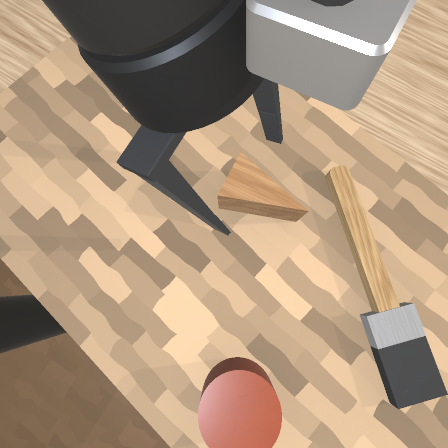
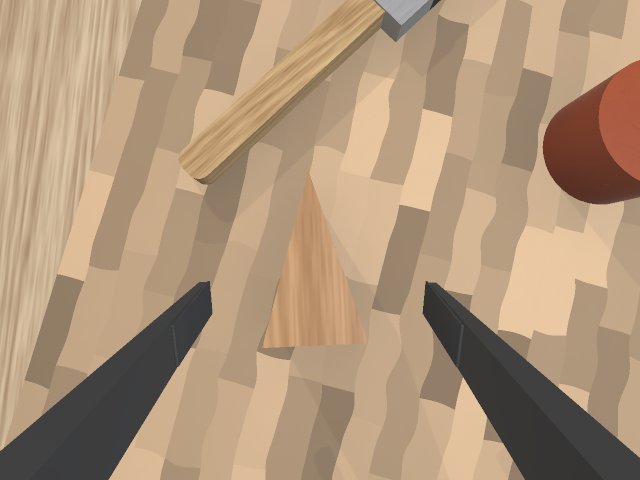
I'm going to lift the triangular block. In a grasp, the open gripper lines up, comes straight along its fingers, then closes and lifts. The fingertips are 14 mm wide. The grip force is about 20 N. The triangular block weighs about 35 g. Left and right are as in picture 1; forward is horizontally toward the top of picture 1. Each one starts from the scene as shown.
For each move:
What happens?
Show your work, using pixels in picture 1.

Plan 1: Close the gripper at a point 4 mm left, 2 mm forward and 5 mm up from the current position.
Open fingertips: (218, 224) and (269, 136)
Their height above the table: 49 mm
Way in: clear.
Between the pads: nothing. They close 6 mm short of it.
Answer: The fingers miss it, and close on air.

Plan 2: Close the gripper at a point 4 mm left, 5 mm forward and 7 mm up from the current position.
Open fingertips: (218, 220) and (269, 131)
Their height above the table: 51 mm
Way in: clear.
Between the pads: nothing. They close 8 mm short of it.
Answer: The fingers miss it, and close on air.

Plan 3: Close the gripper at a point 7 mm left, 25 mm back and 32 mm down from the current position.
Open fingertips: (216, 264) and (260, 184)
Their height above the table: 12 mm
Way in: a finger hits the triangular block at (246, 162).
Answer: A finger hits the triangular block on the way in.

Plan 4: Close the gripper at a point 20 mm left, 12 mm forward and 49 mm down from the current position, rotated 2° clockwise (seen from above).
Open fingertips: (201, 224) and (246, 155)
Their height above the table: -6 mm
Way in: a finger hits the table at (192, 219).
Answer: A finger hits the table on the way in.
